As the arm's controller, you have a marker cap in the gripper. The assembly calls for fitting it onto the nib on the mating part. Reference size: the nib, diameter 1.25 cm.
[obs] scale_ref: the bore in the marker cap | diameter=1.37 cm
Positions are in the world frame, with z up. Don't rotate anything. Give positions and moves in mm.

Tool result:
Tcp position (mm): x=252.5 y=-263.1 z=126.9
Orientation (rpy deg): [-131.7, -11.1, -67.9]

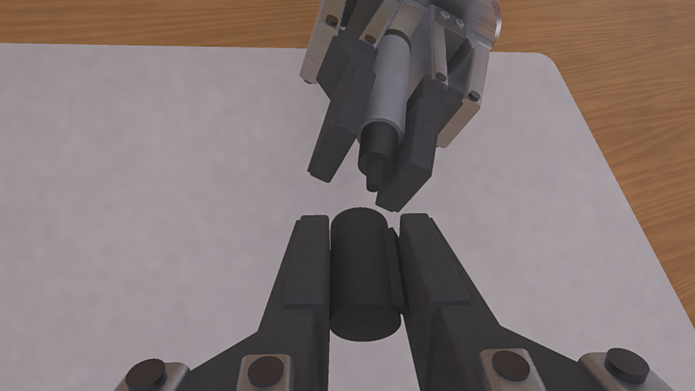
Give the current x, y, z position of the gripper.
x=252.5 y=-263.1 z=126.9
